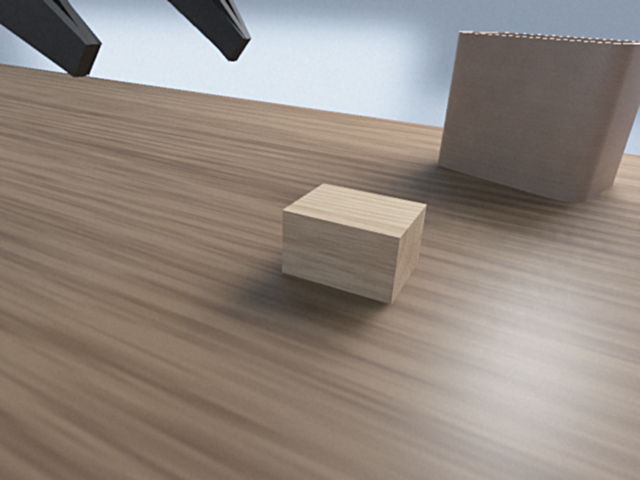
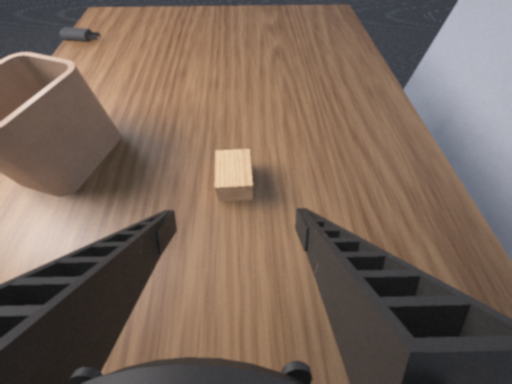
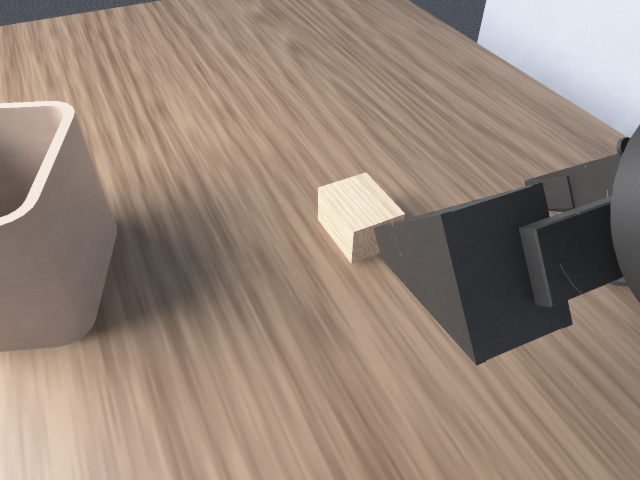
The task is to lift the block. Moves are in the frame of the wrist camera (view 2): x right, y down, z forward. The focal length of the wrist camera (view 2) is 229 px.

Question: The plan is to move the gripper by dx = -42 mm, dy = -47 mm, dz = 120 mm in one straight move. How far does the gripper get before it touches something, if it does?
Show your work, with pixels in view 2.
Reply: Path of the gripper's tip: (236, 219) to (209, 166)
Height above the table: 78 mm to 0 mm
After 95 mm, a finger hits the block at (252, 186).
Answer: About 95 mm

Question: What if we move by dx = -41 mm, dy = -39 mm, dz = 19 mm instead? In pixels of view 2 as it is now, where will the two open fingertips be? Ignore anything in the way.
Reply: (128, 162) and (234, 161)

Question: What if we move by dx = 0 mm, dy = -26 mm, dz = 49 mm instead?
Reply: (196, 182) and (285, 181)

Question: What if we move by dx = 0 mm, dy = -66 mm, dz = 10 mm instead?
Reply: (181, 121) and (292, 120)

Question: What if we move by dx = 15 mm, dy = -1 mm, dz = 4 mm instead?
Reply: (201, 218) and (316, 216)

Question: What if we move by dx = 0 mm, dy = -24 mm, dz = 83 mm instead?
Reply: (205, 186) and (281, 185)

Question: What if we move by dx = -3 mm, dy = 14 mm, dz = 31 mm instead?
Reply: (186, 233) and (284, 232)

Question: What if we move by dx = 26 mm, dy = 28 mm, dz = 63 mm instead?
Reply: (228, 242) and (311, 241)
